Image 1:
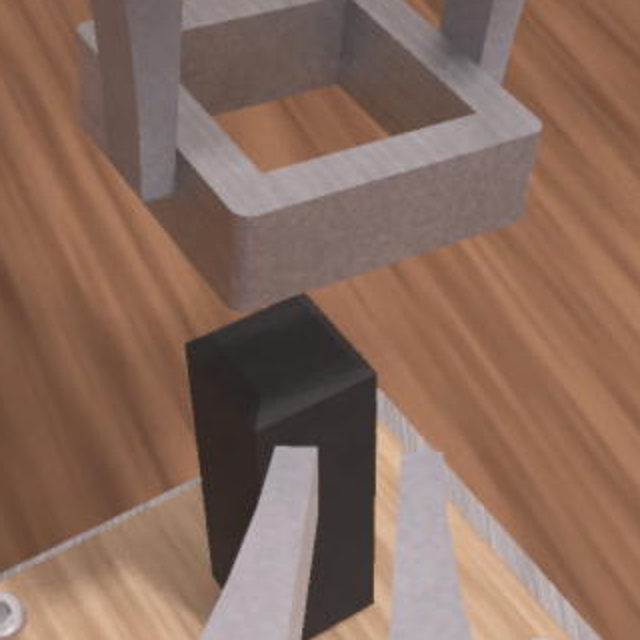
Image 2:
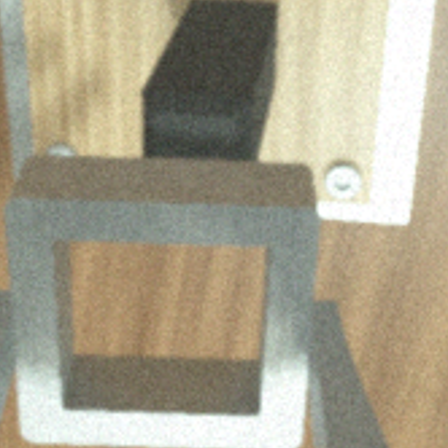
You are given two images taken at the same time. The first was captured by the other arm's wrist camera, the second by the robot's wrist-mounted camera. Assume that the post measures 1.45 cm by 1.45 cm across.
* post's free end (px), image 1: [279, 345]
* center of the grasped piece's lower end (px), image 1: [299, 169]
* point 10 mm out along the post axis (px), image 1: [275, 275]
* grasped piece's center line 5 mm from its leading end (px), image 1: [303, 124]
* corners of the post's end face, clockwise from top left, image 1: [209, 334], [296, 295], [350, 355], [261, 398]
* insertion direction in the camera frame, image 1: [-0.03, 0.71, 0.71]
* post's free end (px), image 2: [194, 151]
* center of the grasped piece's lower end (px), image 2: [167, 279]
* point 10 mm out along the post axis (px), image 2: [181, 186]
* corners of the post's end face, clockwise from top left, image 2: [153, 111], [235, 117], [233, 190], [154, 184]
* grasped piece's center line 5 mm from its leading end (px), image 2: [164, 305]
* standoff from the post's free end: 25.5 mm
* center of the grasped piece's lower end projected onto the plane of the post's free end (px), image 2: [201, 176]
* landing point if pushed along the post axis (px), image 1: [306, 362]
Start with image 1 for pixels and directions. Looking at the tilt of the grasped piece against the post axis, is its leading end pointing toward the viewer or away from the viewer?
toward
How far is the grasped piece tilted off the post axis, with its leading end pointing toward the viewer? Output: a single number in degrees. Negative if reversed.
3
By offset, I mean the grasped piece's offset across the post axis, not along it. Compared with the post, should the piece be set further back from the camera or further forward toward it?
Further back
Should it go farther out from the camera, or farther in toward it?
Farther out from the camera, 2.6 mm.
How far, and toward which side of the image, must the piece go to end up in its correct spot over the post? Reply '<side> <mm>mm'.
left 2.6mm
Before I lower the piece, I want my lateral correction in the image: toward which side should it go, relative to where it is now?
The left.
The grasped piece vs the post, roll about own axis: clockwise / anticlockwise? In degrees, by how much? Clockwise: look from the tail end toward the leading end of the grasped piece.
clockwise, 1°
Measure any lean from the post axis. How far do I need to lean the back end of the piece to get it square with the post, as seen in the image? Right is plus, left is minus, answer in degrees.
-6°
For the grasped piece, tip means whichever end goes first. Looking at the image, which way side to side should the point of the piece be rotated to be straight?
Right
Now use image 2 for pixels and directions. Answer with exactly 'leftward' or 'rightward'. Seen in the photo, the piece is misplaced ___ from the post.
rightward
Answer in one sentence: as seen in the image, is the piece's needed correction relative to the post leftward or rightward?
Its needed correction is leftward.
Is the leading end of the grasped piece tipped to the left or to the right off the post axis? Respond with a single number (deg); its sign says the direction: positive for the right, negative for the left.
-7
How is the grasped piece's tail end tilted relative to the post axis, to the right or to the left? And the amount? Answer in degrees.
right, 7°
